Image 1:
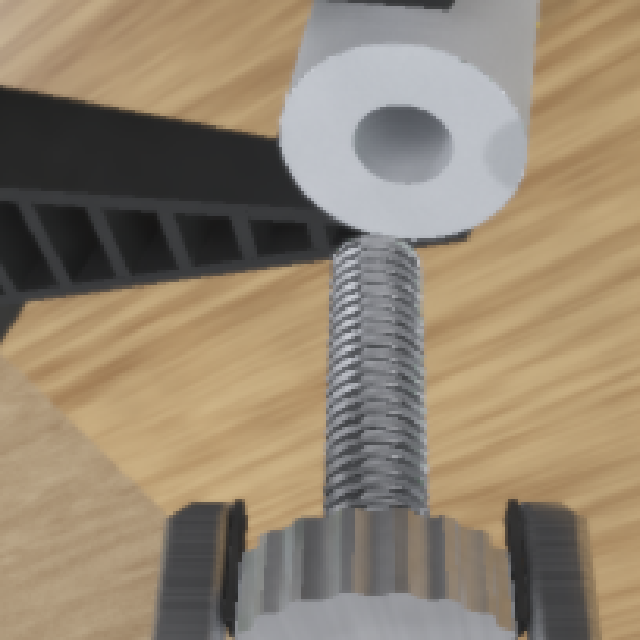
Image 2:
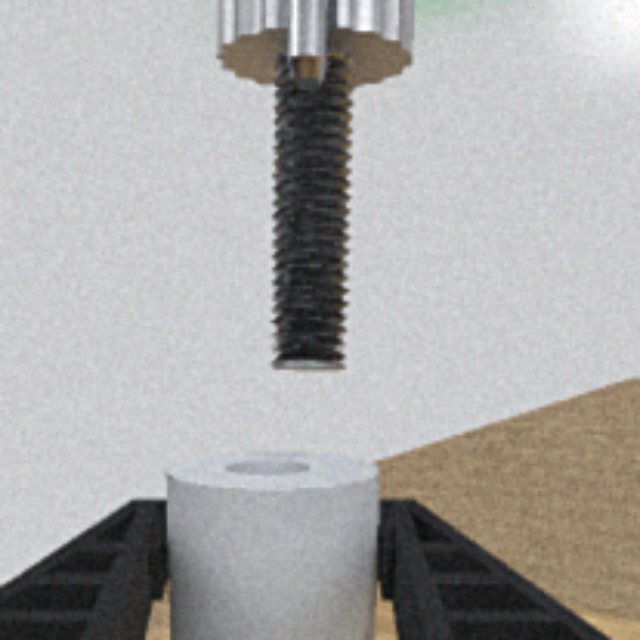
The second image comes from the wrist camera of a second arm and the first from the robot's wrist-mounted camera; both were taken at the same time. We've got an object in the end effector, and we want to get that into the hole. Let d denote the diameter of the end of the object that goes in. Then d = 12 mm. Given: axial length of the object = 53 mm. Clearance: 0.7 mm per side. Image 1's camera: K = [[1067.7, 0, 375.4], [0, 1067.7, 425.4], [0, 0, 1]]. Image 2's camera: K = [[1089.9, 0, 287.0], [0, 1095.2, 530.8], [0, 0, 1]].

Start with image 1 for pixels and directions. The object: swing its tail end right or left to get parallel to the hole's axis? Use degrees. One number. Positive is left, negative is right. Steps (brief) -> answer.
Tip at (375, 264)
50 mm back along its center line: (375, 624)
If it were straight, that would be at (312, 620)
The difference has a component of 63.4 px right
At about 9.74 px/mm, that's 63.4 / 9.74 = 6.5 mm
Its tail end leans asin(6.5 / 50) = 7° that way, so its tip points left
=> +7
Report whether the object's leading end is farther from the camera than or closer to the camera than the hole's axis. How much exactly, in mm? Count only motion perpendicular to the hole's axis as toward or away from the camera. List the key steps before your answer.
Image 1: tip at (375, 264), hole at (402, 145)
Image 2: tip at (308, 369), hole at (267, 467)
Let g be the gap along the axis, d the offset away from image 1's camera, and s the offset to the right in image 1
s ≈ -0.8 mm
In image 1 it looks 15.1 mm out along the axis: 0.66 g + 0.75 d = 15.1
In image 2 it looks 14.7 mm out along the axis: 0.99 g - 0.04 d + 0.16 s = 14.7
Solving: g = 15.2 mm, d = 6.7 mm
=> 6.7 mm farther
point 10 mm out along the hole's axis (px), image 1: (393, 198)
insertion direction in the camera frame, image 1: [0.13, -0.82, 0.56]
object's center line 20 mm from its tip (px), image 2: (311, 232)
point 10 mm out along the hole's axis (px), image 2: (266, 403)
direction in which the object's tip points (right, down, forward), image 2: [-0.02, 1.00, 0.10]
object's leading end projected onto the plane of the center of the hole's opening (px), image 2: (308, 470)
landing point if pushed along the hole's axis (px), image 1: (390, 182)
